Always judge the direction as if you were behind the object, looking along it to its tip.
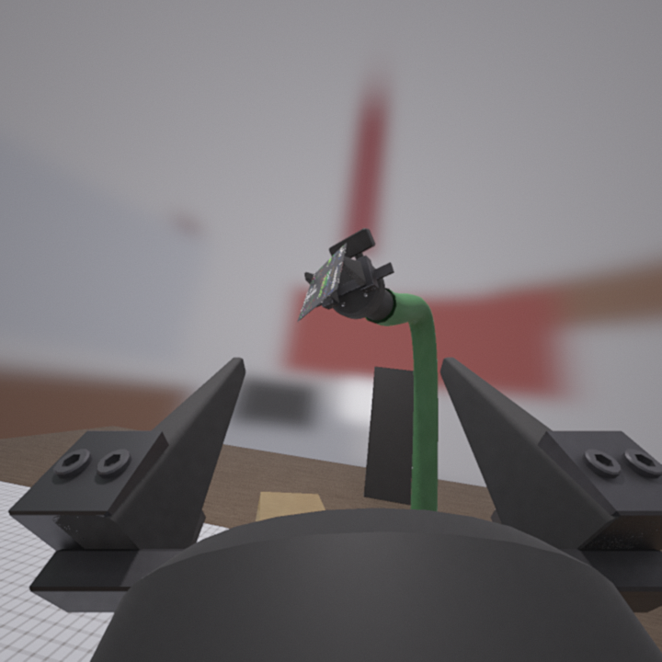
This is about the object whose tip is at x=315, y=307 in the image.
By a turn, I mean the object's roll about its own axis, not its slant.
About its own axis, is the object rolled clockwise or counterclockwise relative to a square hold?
clockwise
